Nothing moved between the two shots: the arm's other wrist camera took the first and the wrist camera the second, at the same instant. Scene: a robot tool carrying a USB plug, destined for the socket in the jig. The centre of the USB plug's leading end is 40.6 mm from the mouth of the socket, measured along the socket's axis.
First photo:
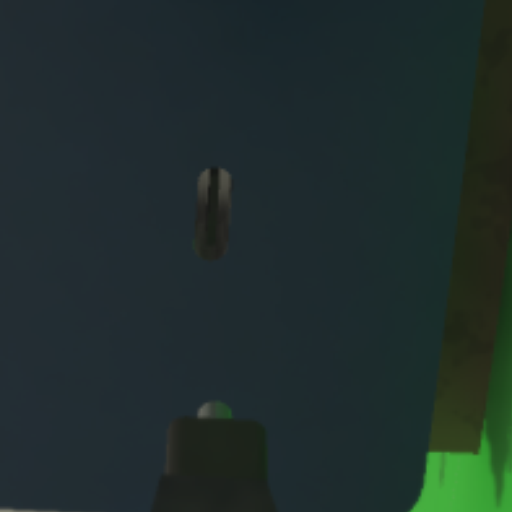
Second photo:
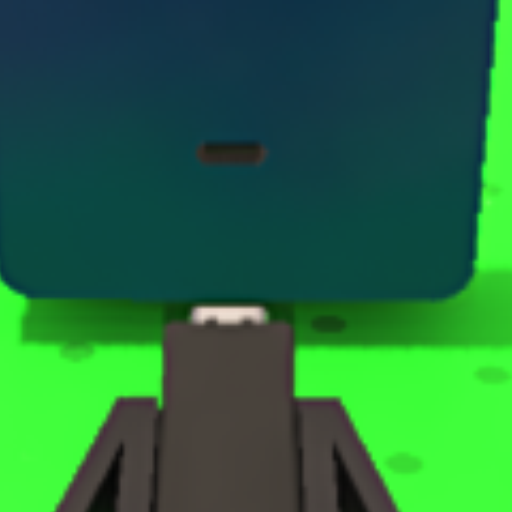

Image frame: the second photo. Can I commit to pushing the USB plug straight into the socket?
Yes. It's lined up and straight, so slide it straight in.
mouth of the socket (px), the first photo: (213, 214)
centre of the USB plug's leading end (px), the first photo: (212, 448)
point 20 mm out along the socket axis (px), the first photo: (212, 321)
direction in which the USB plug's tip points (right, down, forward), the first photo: [0.03, -0.56, 0.83]
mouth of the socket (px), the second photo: (231, 153)
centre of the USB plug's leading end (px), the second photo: (229, 315)
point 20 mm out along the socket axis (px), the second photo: (230, 227)
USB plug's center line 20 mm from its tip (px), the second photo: (228, 415)
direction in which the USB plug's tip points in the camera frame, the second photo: [0.03, -0.56, 0.83]
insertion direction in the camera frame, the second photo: [0.03, -0.56, 0.83]
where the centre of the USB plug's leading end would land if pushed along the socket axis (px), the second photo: (230, 153)
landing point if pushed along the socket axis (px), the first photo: (213, 214)
